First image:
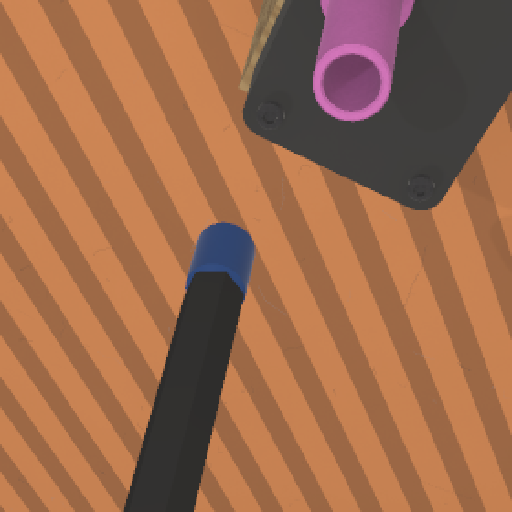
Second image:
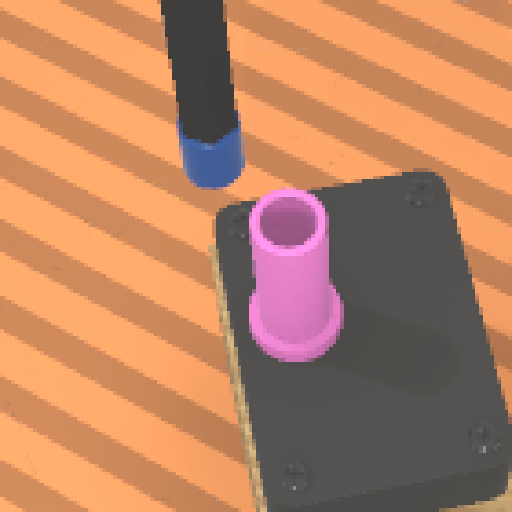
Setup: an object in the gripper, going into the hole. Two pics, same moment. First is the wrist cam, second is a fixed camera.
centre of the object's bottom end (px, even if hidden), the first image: x=226, y=245
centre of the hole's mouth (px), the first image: x=351, y=84
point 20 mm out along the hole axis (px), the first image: x=340, y=147
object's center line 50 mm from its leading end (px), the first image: x=168, y=470
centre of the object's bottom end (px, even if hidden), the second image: x=214, y=166
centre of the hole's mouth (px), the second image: x=288, y=220
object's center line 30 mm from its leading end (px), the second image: x=197, y=45
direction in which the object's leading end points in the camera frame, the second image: [0.02, 0.48, 0.88]
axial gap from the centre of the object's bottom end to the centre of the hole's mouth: 39 mm
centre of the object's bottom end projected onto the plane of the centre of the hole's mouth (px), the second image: x=232, y=292
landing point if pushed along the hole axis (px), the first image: x=260, y=113
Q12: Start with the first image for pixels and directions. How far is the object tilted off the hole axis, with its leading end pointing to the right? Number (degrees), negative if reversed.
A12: 0.0
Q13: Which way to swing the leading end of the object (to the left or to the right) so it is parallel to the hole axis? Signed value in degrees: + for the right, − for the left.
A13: 0.0
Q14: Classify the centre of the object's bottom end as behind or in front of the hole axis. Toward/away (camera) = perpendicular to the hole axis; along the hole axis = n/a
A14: behind
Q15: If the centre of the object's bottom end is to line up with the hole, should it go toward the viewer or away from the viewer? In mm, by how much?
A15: toward, 8 mm
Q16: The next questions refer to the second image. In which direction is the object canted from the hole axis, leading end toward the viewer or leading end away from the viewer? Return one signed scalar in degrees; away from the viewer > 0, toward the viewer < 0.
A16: 0.0
